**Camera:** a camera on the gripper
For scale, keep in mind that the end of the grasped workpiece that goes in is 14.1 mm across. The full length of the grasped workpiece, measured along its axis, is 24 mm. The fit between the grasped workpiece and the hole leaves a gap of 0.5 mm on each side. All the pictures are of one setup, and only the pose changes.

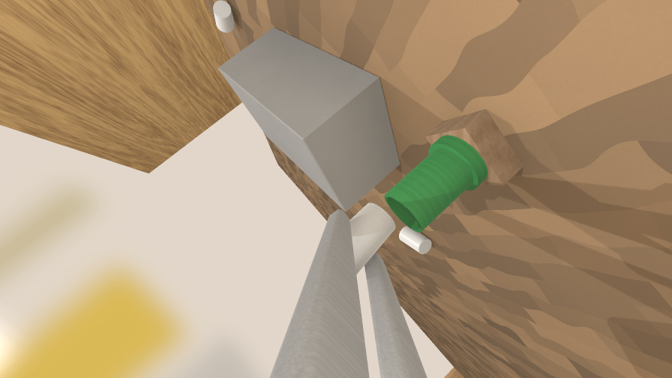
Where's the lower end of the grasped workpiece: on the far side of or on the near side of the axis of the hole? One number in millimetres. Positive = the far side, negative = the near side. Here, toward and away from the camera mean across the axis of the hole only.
3.2
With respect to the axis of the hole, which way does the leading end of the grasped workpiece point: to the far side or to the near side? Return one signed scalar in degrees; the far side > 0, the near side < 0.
9
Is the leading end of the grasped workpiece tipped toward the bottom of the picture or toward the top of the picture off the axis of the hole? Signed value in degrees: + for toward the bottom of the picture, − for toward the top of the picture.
-4
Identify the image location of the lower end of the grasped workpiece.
(380, 216)
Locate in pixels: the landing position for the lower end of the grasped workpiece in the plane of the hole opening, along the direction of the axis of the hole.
(392, 206)
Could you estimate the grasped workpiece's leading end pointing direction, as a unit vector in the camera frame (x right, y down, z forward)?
[0.69, -0.65, 0.32]
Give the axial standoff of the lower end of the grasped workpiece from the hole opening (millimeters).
5.7

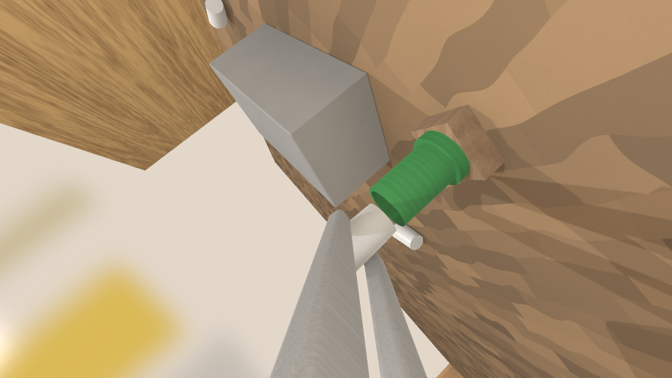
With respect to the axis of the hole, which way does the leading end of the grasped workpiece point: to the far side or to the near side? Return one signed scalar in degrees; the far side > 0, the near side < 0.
0
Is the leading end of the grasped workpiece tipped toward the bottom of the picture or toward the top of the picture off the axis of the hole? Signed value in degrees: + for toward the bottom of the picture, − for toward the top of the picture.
0
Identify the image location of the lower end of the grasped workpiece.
(382, 217)
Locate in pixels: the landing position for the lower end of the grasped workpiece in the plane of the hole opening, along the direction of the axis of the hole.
(389, 211)
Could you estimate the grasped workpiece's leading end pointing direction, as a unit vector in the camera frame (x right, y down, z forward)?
[0.75, -0.65, 0.15]
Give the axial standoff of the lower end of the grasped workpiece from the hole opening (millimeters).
3.3

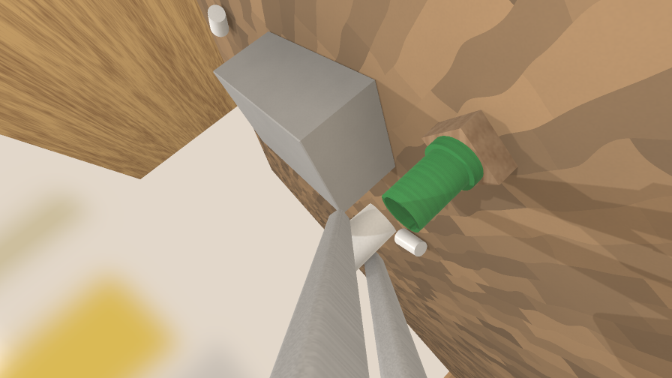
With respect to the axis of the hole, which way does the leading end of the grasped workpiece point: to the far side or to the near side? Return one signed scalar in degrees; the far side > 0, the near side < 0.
-7
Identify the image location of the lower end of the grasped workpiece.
(382, 217)
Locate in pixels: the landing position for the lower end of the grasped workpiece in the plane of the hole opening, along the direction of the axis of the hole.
(393, 207)
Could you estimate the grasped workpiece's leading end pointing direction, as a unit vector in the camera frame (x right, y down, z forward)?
[0.74, -0.66, 0.06]
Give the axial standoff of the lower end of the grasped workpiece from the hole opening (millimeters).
5.4

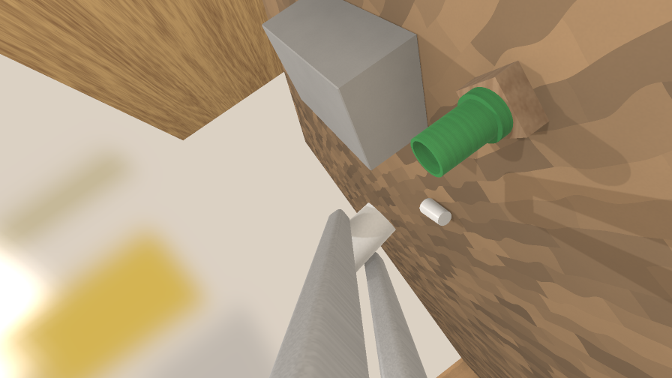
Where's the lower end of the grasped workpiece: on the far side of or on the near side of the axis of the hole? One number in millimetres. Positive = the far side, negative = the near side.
-5.0
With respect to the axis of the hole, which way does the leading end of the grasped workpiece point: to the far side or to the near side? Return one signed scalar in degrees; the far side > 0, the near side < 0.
-3
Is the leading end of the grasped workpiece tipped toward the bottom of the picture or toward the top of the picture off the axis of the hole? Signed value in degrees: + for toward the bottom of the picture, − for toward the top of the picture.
-9
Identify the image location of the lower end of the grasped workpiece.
(381, 216)
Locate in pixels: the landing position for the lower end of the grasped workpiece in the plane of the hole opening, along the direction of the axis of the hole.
(442, 171)
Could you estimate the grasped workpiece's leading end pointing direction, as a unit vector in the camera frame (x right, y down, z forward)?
[0.71, -0.70, 0.03]
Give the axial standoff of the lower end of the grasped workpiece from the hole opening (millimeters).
26.9
